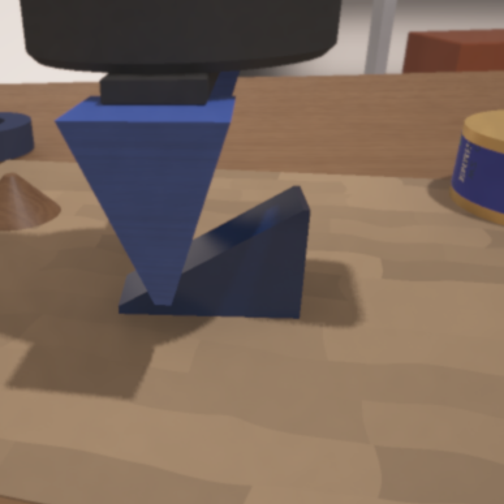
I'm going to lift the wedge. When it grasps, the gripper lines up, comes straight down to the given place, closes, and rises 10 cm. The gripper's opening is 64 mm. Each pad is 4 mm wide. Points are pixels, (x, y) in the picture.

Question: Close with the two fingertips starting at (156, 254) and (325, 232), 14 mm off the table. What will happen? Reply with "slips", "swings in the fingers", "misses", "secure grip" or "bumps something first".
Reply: slips
